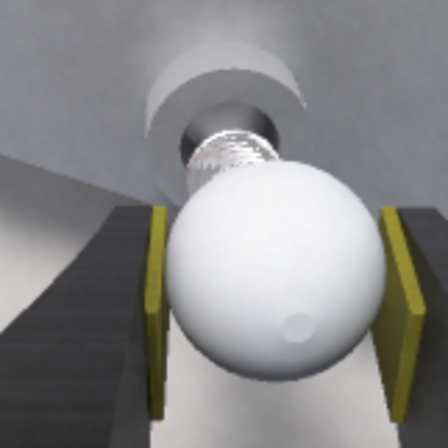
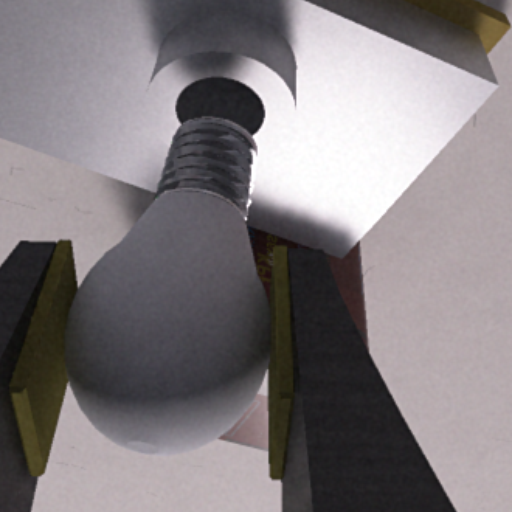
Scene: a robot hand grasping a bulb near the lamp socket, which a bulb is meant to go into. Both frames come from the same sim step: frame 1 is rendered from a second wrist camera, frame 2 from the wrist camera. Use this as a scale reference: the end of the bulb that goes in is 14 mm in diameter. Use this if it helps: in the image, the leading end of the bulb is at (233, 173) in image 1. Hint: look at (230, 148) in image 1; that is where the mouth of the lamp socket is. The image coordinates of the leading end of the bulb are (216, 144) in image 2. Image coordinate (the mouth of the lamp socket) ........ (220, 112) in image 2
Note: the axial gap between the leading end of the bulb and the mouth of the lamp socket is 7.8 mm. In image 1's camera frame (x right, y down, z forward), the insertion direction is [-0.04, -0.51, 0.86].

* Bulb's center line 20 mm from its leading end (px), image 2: (188, 260)

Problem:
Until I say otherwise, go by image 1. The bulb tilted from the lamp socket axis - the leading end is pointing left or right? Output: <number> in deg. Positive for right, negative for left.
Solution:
-5
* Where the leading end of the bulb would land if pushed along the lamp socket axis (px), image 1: (228, 149)
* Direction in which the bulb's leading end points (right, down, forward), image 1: [-0.12, -0.42, 0.90]
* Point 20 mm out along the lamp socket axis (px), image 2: (205, 207)
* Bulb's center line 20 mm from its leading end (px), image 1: (258, 233)
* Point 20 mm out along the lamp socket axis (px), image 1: (241, 215)
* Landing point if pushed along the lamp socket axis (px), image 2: (221, 111)

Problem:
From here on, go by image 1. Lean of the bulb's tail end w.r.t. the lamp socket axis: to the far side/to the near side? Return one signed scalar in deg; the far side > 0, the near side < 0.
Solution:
-5

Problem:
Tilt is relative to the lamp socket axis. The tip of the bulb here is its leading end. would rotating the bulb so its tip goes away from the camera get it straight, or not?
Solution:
no

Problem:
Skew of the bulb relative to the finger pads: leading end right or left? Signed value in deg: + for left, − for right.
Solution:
+8
